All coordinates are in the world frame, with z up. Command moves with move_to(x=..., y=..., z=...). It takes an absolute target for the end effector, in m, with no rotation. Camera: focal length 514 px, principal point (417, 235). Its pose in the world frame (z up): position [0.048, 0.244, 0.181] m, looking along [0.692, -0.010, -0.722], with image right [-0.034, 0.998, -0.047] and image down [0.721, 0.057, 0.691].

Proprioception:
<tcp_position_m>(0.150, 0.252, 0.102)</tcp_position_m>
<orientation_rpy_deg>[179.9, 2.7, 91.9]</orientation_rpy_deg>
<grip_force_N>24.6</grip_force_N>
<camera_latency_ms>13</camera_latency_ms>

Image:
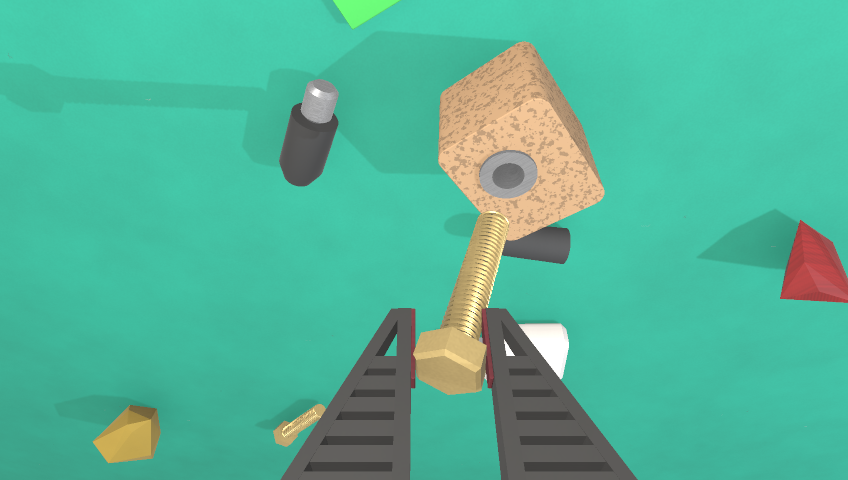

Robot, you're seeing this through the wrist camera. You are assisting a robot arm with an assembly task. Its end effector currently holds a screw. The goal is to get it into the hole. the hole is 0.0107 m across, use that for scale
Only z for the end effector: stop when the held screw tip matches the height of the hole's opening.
move_to(x=0.150, y=0.252, z=0.078)
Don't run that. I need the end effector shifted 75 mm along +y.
move_to(x=0.150, y=0.327, z=0.102)
